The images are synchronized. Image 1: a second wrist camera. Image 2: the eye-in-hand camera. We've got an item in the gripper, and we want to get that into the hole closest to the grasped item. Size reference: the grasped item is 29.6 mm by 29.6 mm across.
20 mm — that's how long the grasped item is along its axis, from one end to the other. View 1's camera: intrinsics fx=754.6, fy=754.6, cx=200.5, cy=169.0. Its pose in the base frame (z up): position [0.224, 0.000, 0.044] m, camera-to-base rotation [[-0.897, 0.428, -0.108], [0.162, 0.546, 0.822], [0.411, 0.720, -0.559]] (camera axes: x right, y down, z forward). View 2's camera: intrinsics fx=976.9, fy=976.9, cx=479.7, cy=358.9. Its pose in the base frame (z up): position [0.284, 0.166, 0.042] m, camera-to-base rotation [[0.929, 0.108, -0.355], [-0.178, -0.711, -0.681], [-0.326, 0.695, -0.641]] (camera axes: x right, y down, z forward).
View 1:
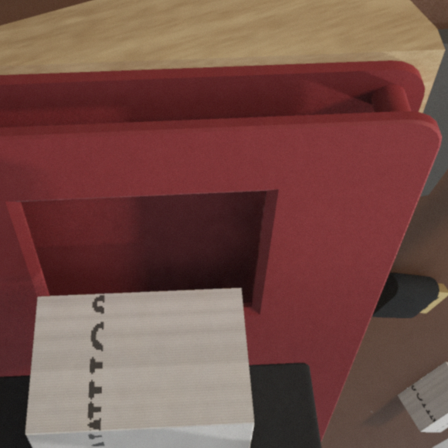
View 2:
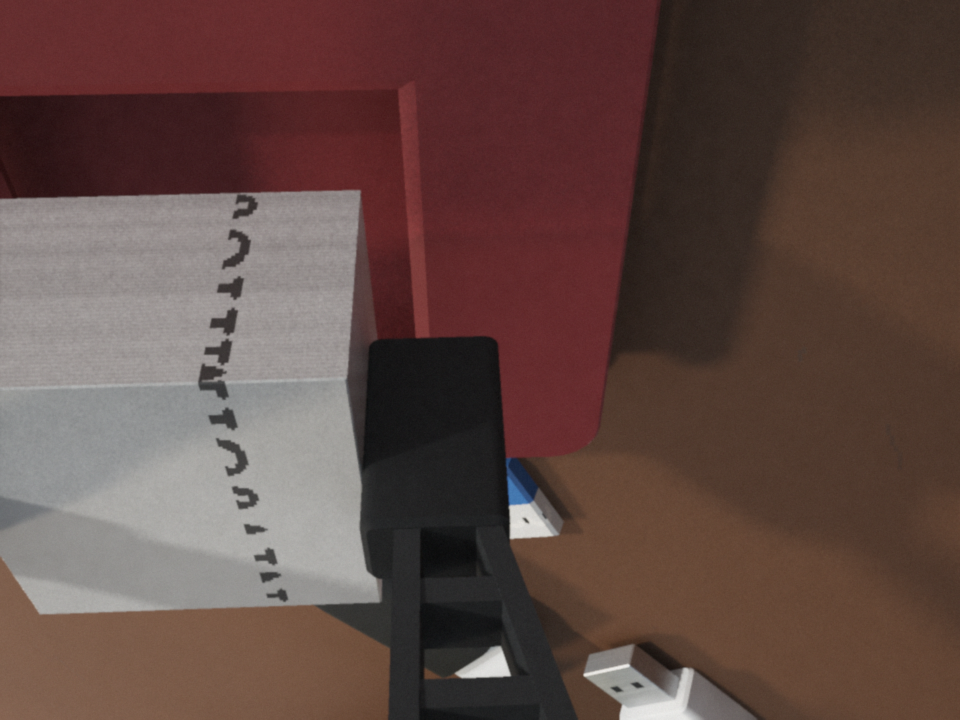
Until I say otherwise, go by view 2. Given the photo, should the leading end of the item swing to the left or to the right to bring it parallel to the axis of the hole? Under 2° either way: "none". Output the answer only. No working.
none
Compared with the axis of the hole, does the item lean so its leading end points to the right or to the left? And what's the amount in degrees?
1° left
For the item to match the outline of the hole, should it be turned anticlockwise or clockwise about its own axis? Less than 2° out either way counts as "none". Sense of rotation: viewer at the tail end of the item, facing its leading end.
none
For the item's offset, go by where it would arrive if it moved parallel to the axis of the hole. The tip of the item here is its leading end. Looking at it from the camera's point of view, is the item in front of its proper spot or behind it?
front
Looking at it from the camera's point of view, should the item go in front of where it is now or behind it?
behind
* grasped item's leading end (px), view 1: [145, 336]
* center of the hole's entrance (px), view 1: [149, 265]
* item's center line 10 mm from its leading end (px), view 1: [145, 397]
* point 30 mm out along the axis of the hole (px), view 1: [153, 446]
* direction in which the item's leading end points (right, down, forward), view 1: [-0.05, -0.79, 0.62]
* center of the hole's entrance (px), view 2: [223, 261]
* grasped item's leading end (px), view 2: [210, 325]
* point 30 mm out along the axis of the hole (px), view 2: [167, 514]
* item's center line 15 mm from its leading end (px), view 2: [182, 460]
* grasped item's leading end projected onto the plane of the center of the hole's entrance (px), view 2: [229, 241]
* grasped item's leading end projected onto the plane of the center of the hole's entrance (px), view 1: [143, 273]
